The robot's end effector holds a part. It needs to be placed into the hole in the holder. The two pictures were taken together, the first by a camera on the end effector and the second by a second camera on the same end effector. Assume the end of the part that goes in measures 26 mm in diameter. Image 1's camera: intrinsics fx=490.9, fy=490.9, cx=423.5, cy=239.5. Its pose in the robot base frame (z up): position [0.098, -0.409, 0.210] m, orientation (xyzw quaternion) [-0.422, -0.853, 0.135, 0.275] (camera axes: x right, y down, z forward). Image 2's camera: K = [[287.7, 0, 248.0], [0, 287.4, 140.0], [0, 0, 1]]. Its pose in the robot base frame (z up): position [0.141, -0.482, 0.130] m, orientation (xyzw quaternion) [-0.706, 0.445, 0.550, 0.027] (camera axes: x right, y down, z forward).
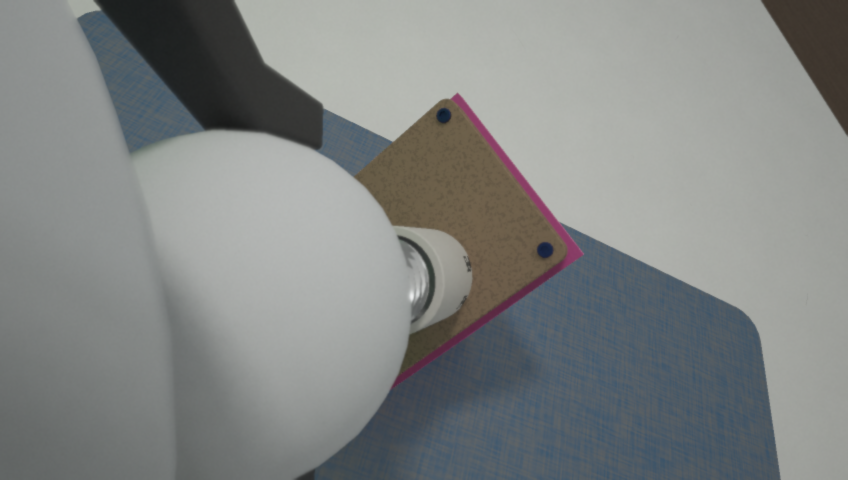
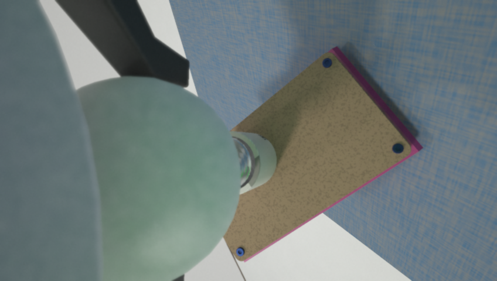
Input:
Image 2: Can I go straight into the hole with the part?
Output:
Yes. It's lined up and straight, so slide it straight in.

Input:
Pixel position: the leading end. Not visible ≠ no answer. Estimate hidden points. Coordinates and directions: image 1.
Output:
[388, 282]

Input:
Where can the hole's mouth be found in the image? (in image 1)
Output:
[391, 281]

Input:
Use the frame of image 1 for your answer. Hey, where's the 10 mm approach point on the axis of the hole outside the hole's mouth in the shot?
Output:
[376, 283]

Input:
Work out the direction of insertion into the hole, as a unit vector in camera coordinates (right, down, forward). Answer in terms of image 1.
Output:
[0.35, 0.01, 0.94]

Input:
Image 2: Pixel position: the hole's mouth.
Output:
[229, 163]

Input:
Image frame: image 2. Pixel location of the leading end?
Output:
[227, 163]

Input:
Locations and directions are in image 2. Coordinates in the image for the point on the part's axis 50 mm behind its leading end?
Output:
[161, 175]

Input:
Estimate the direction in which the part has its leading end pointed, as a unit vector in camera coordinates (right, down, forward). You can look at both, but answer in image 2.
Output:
[0.35, 0.00, 0.94]

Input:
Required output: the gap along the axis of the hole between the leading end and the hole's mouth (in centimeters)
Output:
0.23 cm

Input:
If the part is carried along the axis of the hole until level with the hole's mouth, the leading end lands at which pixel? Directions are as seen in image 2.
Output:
[229, 163]

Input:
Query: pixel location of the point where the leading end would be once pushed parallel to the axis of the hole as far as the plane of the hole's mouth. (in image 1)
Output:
[391, 281]
